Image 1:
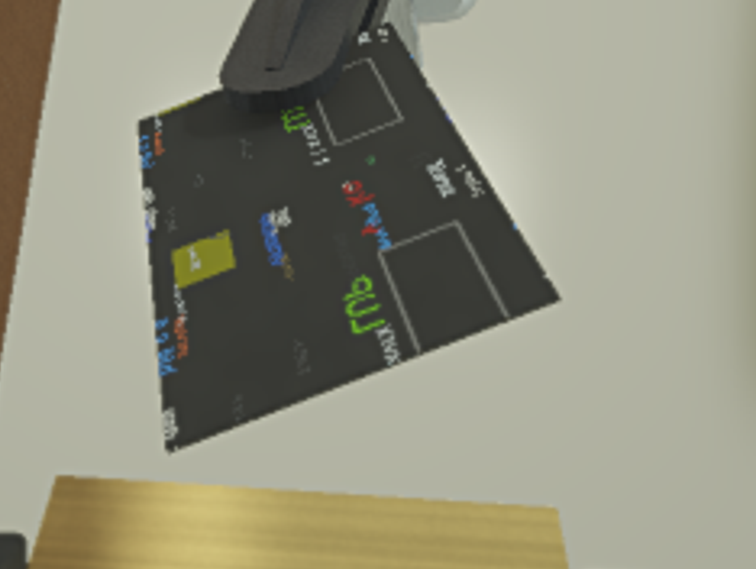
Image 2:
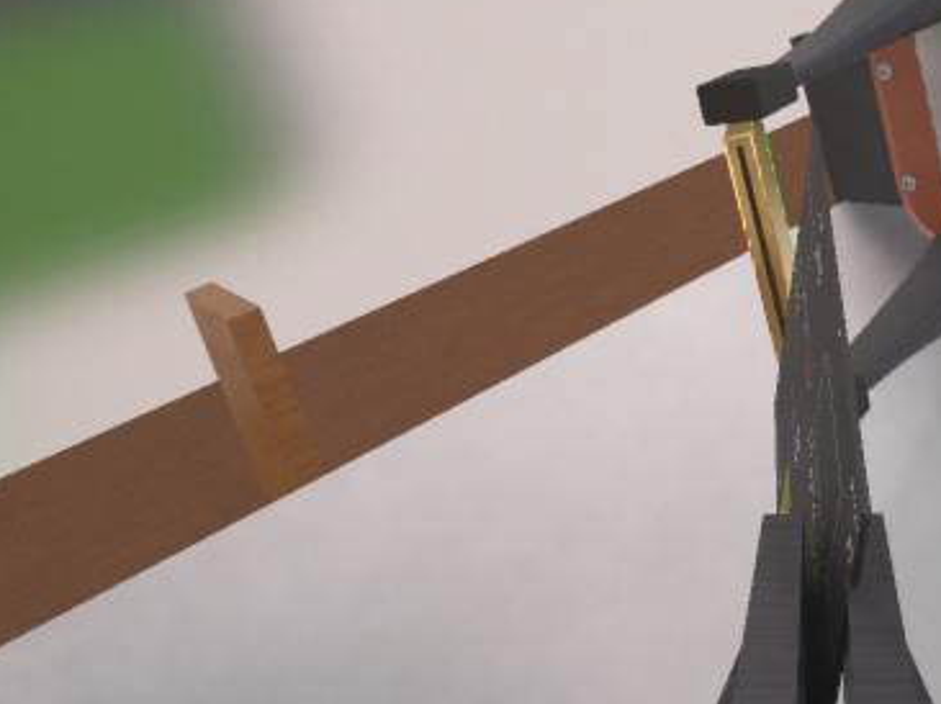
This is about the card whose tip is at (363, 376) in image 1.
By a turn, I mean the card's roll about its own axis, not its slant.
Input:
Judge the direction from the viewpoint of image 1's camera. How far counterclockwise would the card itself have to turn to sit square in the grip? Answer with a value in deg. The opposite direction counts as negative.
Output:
-8

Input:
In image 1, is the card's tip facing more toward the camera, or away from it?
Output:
Toward
